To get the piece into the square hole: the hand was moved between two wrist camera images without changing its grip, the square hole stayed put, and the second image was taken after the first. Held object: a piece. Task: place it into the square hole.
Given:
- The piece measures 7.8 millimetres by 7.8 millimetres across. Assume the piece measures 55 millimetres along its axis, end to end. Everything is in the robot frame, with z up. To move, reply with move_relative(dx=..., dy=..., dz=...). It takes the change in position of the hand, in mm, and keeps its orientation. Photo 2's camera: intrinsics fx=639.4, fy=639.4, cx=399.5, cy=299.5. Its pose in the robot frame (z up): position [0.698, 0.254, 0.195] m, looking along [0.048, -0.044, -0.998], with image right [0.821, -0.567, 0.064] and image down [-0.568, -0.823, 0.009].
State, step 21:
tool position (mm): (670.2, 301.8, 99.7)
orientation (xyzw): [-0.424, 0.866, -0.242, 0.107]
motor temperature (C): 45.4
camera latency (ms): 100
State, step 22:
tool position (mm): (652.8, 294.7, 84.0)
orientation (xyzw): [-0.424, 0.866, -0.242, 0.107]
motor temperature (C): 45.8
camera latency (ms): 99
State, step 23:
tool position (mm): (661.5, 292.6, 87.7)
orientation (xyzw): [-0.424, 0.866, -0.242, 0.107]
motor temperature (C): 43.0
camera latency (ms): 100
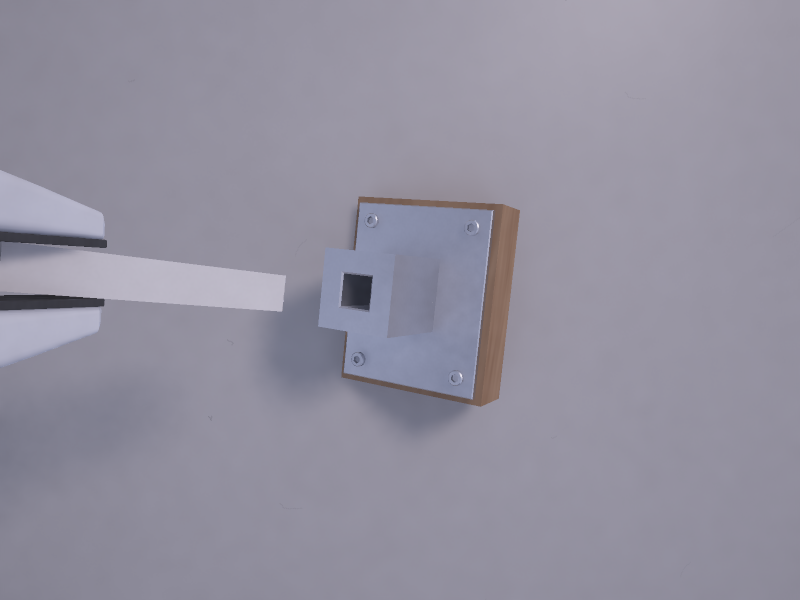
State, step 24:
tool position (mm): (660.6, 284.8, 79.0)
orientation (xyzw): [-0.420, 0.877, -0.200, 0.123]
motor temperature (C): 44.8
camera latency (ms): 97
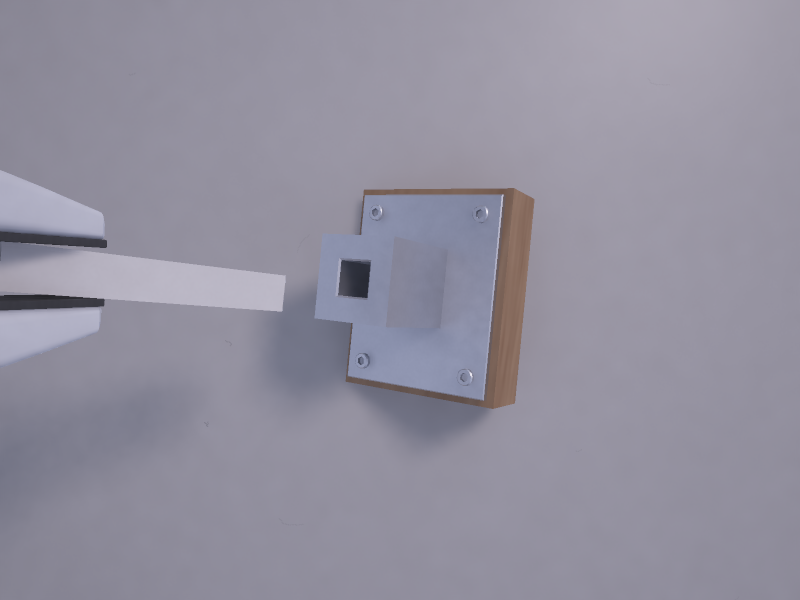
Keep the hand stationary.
move_relative(dx=0.0, dy=0.0, dz=0.0)
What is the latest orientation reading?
[-0.420, 0.877, -0.200, 0.123]
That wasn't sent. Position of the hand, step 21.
(670.2, 301.8, 99.7)
